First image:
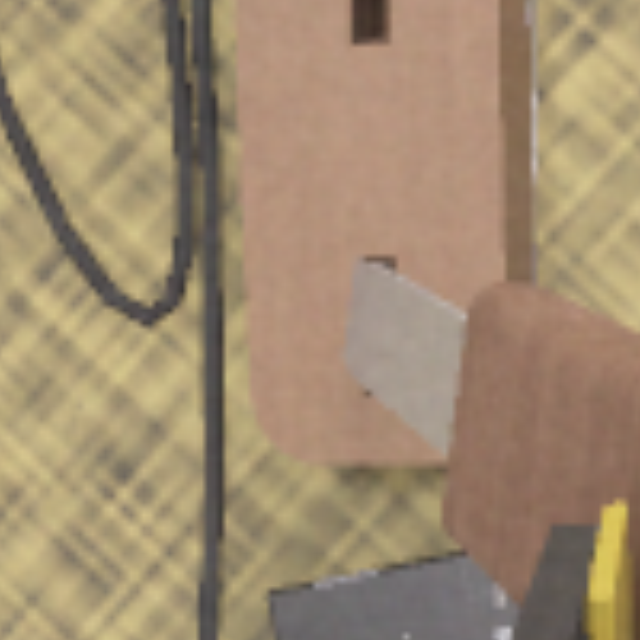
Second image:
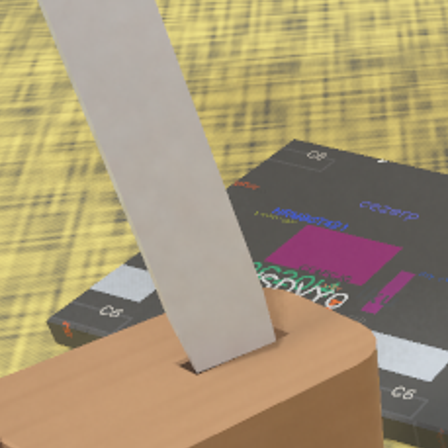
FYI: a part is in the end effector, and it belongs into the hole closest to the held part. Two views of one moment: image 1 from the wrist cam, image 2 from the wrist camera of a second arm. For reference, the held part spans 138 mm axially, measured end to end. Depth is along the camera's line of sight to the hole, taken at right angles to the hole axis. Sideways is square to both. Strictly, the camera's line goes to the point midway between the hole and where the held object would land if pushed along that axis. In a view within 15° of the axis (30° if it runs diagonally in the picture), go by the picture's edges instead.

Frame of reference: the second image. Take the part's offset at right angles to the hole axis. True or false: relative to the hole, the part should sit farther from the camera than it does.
True

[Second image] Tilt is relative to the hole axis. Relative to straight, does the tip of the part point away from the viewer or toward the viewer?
toward

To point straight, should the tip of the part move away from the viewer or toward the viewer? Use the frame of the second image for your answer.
away

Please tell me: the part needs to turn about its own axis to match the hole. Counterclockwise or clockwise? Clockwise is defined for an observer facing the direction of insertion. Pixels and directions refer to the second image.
counterclockwise

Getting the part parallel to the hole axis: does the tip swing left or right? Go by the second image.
left

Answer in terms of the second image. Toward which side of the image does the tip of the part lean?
Right

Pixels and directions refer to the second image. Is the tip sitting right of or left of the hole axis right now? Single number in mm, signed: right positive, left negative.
0.0

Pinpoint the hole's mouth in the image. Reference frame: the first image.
(379, 327)

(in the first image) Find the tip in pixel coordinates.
(351, 310)

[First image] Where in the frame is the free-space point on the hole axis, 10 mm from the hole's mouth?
(366, 342)

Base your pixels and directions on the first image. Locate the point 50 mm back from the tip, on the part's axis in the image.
(447, 378)

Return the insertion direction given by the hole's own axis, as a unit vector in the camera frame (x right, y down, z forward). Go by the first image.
[0.01, -0.24, 0.97]

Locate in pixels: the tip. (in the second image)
(237, 356)

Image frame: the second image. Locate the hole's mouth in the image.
(235, 347)

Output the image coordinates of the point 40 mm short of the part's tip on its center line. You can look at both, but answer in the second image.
(123, 66)

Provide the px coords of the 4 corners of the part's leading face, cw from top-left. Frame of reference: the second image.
(196, 372), (274, 340), (276, 341), (198, 372)

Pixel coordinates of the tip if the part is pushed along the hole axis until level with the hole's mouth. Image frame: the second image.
(237, 360)

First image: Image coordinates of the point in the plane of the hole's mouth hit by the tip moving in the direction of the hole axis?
(352, 309)

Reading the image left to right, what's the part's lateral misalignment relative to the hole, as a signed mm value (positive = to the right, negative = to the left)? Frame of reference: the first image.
-3.1 mm

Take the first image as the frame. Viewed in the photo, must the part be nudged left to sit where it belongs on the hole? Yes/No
No

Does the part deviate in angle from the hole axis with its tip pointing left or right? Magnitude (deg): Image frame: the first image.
left, 19 degrees

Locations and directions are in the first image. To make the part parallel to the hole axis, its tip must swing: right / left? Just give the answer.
right
